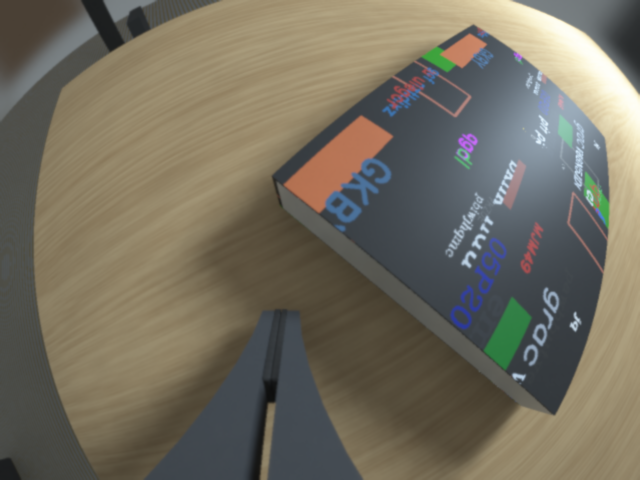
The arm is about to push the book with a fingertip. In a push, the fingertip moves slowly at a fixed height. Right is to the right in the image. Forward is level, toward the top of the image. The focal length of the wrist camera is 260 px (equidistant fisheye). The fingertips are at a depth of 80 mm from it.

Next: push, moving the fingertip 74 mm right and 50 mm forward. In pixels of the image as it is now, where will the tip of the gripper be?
[466, 190]

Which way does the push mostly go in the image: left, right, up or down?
right

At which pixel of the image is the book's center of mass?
[521, 149]

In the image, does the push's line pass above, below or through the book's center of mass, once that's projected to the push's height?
Through it

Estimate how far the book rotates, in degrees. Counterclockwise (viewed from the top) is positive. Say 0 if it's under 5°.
0
